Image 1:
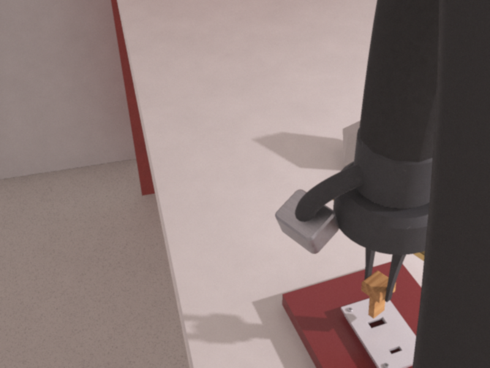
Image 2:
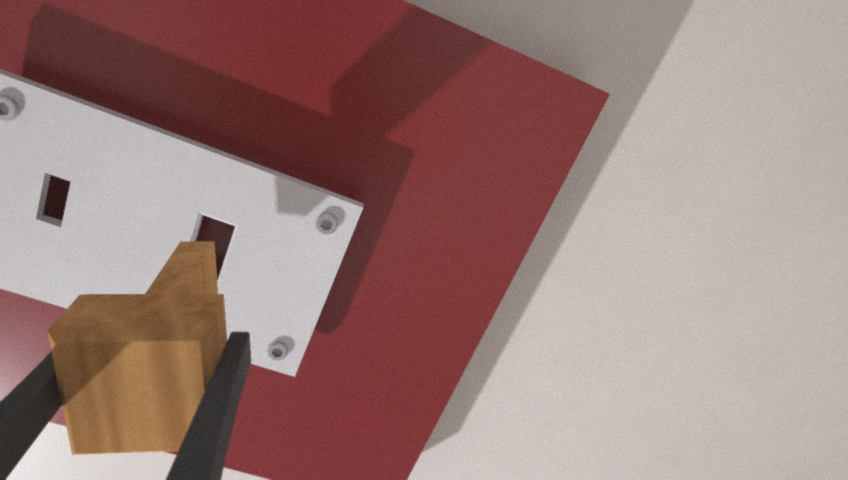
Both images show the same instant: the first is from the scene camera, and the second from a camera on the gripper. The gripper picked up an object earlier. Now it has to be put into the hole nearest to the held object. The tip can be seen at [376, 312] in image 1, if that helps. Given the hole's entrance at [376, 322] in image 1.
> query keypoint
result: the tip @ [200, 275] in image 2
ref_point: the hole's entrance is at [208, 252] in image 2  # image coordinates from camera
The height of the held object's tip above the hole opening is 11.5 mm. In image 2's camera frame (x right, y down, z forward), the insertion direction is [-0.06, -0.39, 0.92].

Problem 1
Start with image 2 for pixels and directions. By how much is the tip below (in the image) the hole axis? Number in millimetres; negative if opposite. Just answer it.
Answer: -0.5
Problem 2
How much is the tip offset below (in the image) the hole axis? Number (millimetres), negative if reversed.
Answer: -0.5
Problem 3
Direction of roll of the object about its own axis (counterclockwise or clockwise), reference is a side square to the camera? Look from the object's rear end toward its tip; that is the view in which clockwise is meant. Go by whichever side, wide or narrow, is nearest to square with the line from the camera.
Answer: counterclockwise
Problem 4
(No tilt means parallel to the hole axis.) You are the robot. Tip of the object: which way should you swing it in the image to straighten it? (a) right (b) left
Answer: a
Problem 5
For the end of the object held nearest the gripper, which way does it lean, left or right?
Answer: right
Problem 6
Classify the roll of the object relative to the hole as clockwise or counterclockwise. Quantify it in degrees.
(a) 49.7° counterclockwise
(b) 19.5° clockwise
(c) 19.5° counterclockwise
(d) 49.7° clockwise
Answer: c
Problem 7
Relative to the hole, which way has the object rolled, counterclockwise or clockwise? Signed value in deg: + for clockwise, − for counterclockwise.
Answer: -19.5
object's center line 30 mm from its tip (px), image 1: [378, 286]
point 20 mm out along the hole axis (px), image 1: [379, 306]
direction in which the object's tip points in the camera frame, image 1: [0.07, 0.80, 0.60]
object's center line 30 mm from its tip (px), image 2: [150, 371]
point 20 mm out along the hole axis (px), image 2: [176, 301]
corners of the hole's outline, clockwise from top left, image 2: [201, 215], [234, 227], [215, 287], [182, 276]
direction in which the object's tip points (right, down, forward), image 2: [-0.12, -0.37, 0.92]
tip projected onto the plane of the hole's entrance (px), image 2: [216, 249]
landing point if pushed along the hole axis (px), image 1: [374, 321]
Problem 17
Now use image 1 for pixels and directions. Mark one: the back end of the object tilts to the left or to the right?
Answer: left
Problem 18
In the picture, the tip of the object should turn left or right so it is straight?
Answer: left
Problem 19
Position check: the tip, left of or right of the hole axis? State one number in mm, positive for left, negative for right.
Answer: 1.7
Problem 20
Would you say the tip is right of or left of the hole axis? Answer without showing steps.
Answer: left
